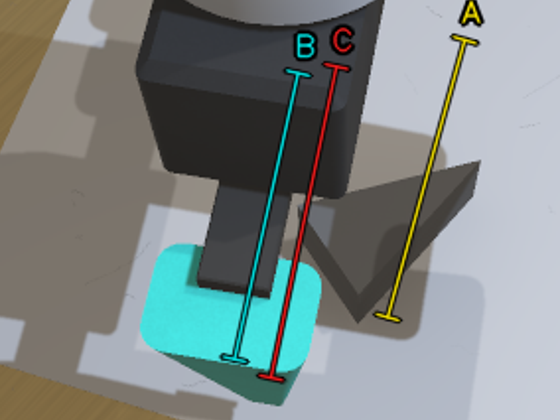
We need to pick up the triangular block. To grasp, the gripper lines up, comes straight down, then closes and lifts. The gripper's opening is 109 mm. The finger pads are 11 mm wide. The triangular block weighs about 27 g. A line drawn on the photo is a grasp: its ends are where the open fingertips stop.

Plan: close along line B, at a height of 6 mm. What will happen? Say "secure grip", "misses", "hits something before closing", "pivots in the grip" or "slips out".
misses
